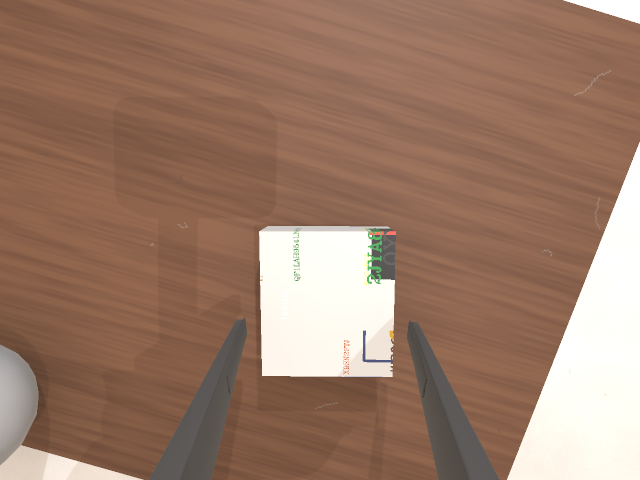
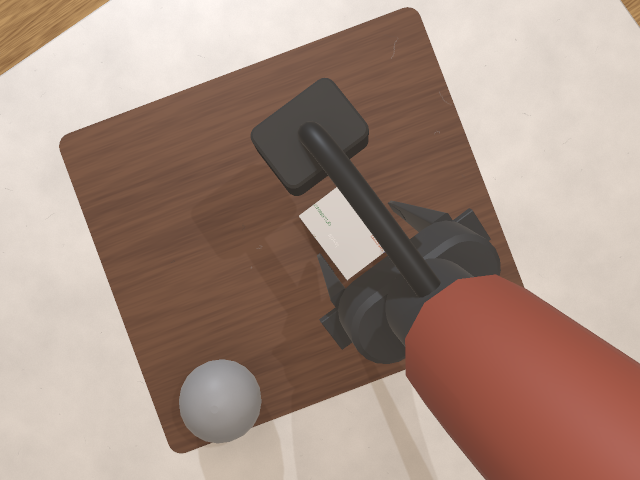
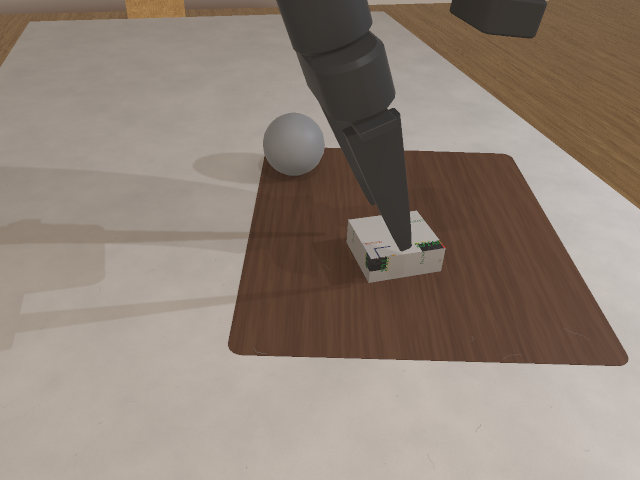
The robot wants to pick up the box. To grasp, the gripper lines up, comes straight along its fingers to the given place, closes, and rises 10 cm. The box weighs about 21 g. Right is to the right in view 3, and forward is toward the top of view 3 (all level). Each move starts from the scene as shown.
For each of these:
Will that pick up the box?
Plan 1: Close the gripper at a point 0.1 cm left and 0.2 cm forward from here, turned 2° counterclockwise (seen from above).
No
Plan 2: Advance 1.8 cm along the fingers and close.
Yes
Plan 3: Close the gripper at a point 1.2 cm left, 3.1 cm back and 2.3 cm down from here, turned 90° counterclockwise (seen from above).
No
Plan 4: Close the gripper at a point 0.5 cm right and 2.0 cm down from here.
Yes
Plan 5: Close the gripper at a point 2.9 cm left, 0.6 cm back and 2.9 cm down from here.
No
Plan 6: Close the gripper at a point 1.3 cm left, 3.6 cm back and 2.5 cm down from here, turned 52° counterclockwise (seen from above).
No
